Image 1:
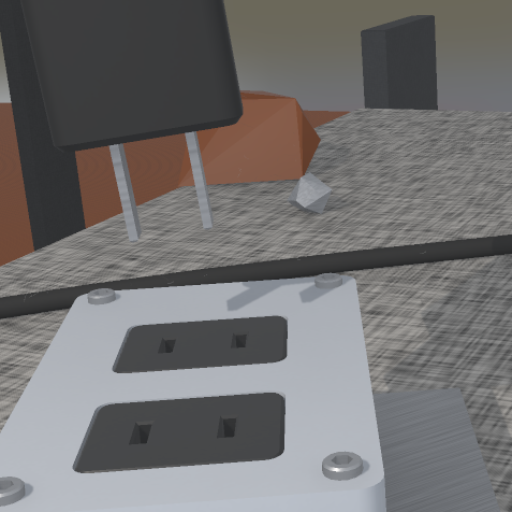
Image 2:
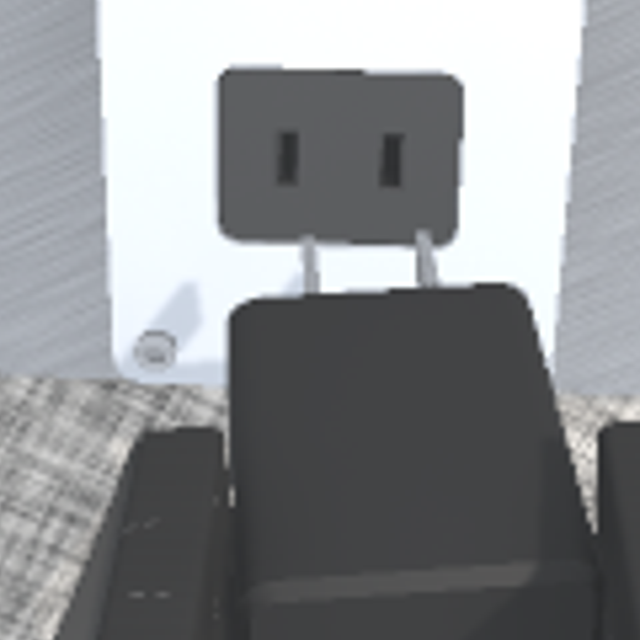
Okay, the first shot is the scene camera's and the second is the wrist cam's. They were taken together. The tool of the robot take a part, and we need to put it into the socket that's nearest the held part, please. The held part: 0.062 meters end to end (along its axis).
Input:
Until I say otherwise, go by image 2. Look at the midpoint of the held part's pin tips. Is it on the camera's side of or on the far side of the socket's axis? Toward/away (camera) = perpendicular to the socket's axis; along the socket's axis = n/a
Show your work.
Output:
Image 2: tip at (365, 256), socket at (338, 160)
Image 1: tip at (172, 232), socket at (204, 342)
Let g be the gap along the axis, d the offset away from image 2's camera, and s the offset to the right in image 2
s ≈ 3.6 mm
In image 2 it looks 10.5 mm out along the axis: 0.44 g + 0.9 d - 0.02 s = 10.5
In image 1 it looks 19.5 mm out along the axis: 0.93 g + 0.35 d + 0.05 s = 19.5
Solving: g = 20.0 mm, d = 1.9 mm
=> far side
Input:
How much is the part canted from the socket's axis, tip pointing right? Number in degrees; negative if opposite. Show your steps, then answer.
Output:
Tip at (365, 256)
50 mm back along its center line: (409, 555)
If it were straight, that would be at (357, 528)
The difference has a component of 54.0 px right
At about 11.19 px/mm, that's 54.0 / 11.19 = 4.8 mm
Its rear end leans asin(4.8 / 50) = 6° that way, so its tip points left
=> -6
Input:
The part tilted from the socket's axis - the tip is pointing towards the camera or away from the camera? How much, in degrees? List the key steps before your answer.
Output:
Tip at (365, 256)
50 mm back along its center line: (409, 555)
If it were straight, that would be at (357, 528)
The difference has a component of 26.4 px away from the camera
At about 8.97 px/mm, that's 26.4 / 8.97 = 2.9 mm
Its rear end leans asin(2.9 / 50) = 3° that way, so its tip points towards the camera
=> 3 deg towards
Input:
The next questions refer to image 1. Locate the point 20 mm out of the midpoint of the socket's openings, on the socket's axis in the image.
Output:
(192, 233)
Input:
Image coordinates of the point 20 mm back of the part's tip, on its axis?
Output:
(149, 117)
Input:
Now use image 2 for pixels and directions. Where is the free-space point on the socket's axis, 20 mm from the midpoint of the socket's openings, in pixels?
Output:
(333, 239)
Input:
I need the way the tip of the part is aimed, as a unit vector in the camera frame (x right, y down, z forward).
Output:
[-0.08, -0.54, 0.84]
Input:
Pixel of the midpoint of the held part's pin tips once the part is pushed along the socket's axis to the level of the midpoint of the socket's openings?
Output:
(368, 177)
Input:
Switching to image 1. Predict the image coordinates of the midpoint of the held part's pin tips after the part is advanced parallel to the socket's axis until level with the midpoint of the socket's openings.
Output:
(184, 339)
